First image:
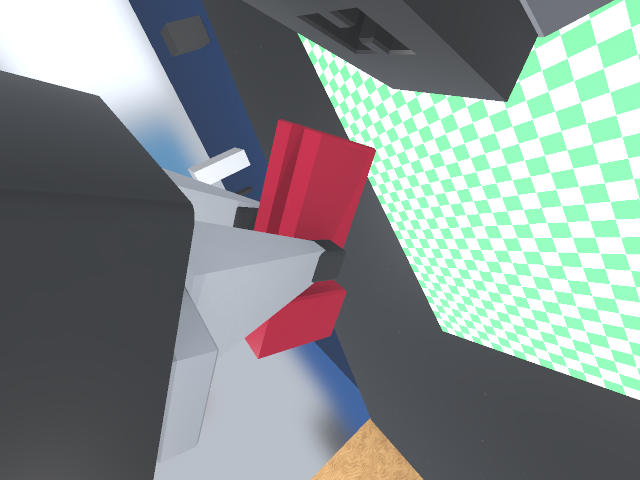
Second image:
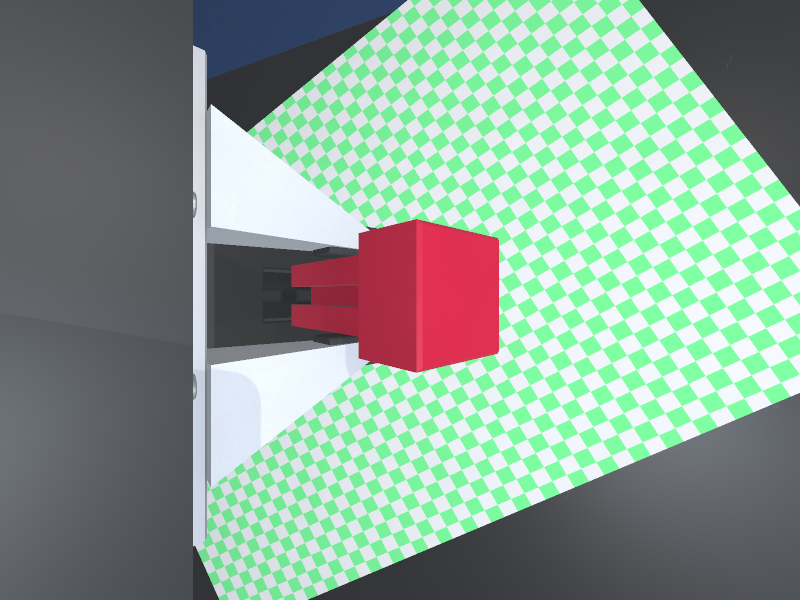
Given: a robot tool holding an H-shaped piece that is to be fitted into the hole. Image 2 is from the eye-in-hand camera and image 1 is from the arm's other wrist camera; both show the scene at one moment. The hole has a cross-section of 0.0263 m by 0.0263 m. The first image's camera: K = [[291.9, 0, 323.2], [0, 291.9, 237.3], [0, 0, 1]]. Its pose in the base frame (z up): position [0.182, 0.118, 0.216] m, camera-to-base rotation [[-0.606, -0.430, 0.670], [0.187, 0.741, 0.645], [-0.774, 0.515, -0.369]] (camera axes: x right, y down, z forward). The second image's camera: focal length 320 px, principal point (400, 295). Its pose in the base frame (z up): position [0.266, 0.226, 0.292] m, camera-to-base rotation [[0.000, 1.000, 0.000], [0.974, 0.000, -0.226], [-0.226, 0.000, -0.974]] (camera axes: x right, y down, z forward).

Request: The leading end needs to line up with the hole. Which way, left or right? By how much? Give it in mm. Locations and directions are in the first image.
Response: right, 0.1 mm
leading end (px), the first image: (327, 133)
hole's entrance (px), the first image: (356, 35)
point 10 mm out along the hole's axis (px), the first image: (346, 69)
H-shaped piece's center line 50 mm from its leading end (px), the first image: (292, 258)
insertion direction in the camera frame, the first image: [0.29, -0.90, -0.32]
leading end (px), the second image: (317, 295)
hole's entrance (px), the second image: (289, 295)
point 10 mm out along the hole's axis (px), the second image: (298, 295)
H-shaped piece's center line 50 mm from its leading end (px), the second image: (389, 295)
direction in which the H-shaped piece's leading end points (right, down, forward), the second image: [-0.68, 0.00, 0.73]
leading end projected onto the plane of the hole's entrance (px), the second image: (290, 295)
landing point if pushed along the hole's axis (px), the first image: (356, 35)
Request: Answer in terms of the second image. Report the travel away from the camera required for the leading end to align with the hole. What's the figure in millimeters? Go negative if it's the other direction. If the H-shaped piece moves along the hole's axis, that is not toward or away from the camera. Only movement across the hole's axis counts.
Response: -0.1
